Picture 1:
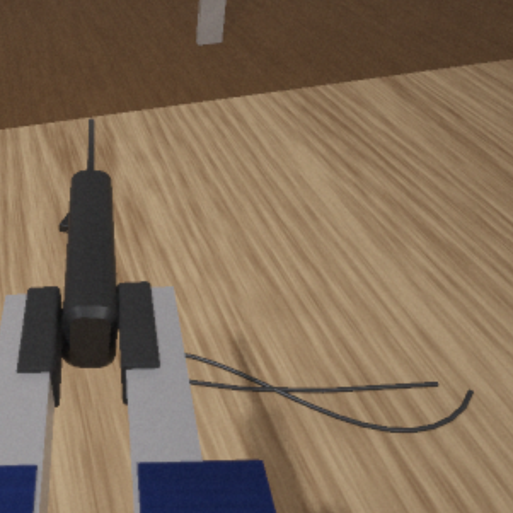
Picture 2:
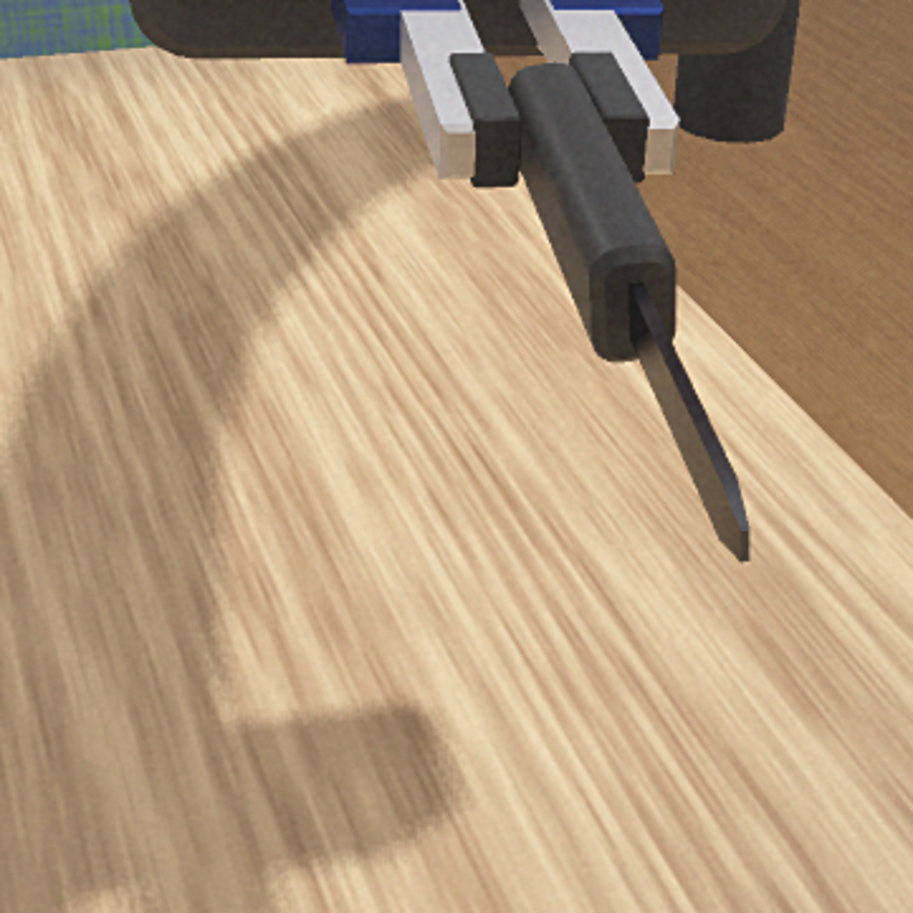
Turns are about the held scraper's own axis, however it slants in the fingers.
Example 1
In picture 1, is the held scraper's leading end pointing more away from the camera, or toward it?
Away
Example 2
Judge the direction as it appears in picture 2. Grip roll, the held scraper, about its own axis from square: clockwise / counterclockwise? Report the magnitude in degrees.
6.3° counterclockwise
